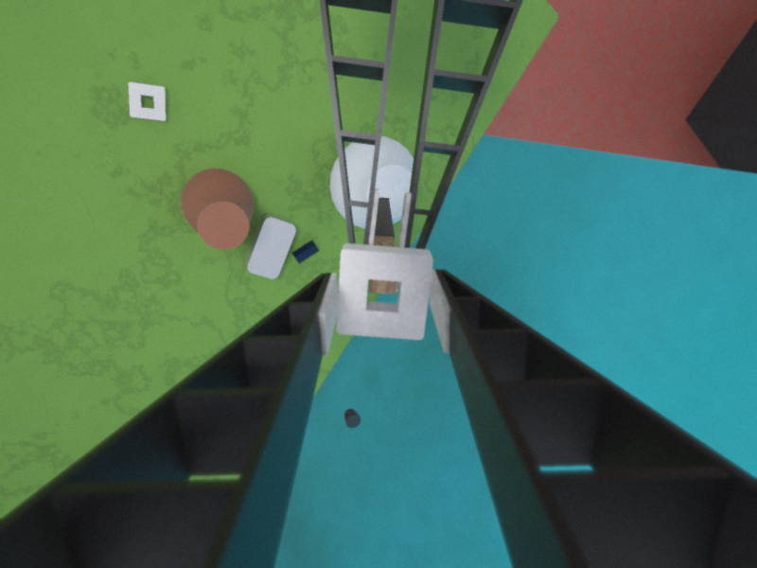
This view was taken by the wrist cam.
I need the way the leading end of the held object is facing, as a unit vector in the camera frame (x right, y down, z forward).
[0.00, -0.32, 0.95]
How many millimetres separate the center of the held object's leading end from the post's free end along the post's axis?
0.2 mm
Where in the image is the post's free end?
(383, 280)
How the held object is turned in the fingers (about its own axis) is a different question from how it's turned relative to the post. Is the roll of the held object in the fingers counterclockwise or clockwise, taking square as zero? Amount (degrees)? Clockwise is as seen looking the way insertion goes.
6° clockwise
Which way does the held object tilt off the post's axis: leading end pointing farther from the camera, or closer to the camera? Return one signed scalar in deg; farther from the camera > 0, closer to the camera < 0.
0
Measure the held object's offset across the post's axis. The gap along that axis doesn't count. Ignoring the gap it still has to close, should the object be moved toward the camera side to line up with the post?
Yes
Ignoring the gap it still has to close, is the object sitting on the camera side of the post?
No
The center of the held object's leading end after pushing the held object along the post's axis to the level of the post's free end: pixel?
(383, 287)
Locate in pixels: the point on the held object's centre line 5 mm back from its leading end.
(383, 293)
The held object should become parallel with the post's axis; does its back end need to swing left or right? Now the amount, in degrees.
0°
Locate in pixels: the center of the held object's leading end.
(383, 287)
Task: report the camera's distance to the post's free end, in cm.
14.2 cm
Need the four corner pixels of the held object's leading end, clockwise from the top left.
(343, 242), (430, 249), (421, 329), (338, 323)
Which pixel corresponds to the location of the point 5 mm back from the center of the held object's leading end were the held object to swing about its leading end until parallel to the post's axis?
(383, 293)
